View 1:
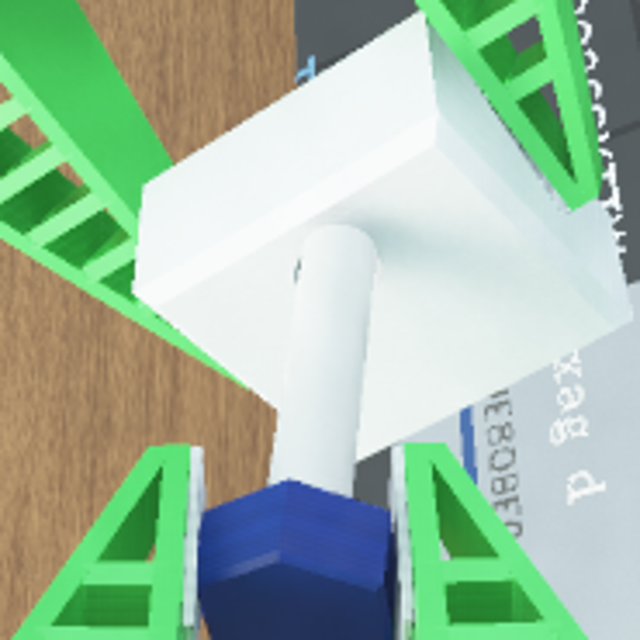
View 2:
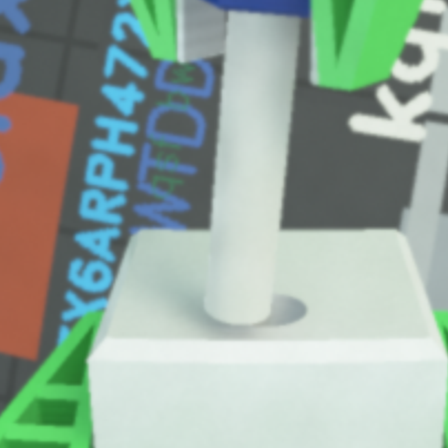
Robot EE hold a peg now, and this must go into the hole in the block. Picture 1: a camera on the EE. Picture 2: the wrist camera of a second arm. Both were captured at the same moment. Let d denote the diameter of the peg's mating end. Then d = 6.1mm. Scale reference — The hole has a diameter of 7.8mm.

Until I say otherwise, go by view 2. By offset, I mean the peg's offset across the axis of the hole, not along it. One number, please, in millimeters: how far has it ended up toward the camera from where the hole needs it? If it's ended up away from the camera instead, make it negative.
+3.6 mm
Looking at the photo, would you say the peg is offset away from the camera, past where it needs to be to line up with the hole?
No
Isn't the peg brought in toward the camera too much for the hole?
Yes
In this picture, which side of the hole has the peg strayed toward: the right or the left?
It has strayed toward the left.
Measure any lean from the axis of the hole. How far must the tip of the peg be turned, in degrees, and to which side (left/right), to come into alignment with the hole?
5 degrees, right
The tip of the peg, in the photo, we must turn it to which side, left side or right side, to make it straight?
right
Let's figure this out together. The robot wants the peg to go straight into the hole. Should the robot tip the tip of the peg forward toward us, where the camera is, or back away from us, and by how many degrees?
Forward toward us, 4 degrees.
